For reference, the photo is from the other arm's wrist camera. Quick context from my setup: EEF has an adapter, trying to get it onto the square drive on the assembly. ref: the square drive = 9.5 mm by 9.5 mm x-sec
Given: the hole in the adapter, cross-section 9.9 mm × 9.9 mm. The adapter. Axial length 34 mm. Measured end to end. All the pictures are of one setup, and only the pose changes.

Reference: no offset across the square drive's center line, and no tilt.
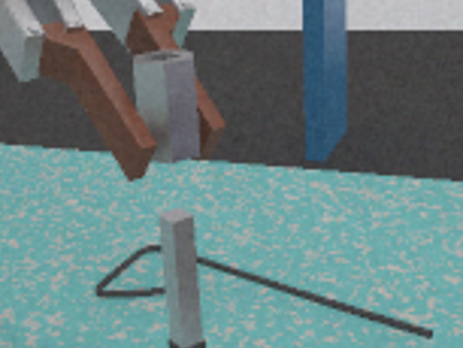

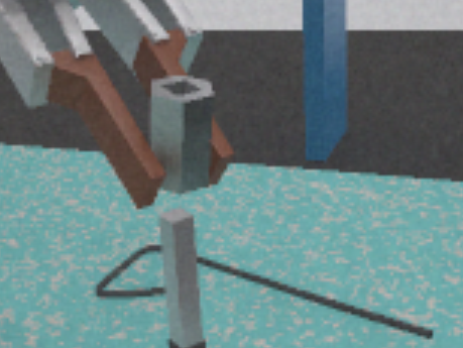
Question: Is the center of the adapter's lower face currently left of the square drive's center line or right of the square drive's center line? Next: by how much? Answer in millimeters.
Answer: 2.0 mm right
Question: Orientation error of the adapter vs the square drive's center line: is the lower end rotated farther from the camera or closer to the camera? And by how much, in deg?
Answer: 9° farther
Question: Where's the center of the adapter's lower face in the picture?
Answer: (178, 178)
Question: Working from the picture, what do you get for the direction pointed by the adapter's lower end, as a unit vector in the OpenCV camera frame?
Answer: [-0.02, 0.89, 0.46]

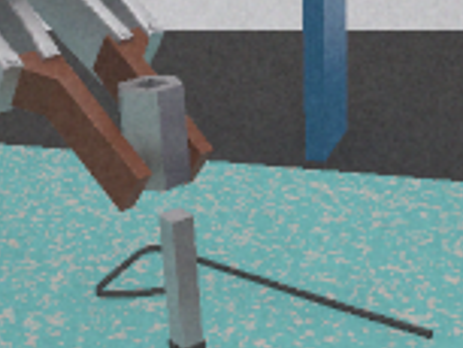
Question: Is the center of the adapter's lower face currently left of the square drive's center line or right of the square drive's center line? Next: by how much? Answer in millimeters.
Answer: 4.9 mm left
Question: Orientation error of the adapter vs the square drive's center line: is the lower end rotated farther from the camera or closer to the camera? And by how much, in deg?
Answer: 0°
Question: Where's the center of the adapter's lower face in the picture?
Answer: (158, 180)
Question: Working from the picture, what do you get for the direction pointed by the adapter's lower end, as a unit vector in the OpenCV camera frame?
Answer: [0.08, 0.94, 0.33]

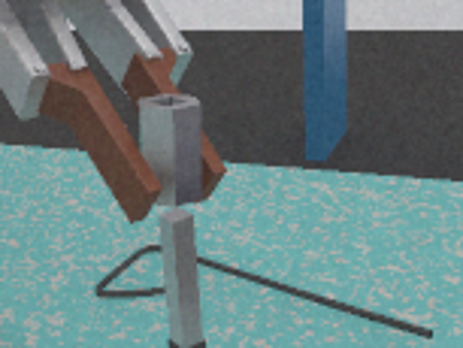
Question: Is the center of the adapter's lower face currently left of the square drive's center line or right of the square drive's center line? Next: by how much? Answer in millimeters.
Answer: 1.0 mm left
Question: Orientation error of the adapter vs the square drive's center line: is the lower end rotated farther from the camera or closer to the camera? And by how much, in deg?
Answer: 2° closer
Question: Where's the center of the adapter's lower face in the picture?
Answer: (171, 195)
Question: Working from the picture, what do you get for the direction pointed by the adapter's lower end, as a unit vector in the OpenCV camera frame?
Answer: [0.03, 0.95, 0.30]
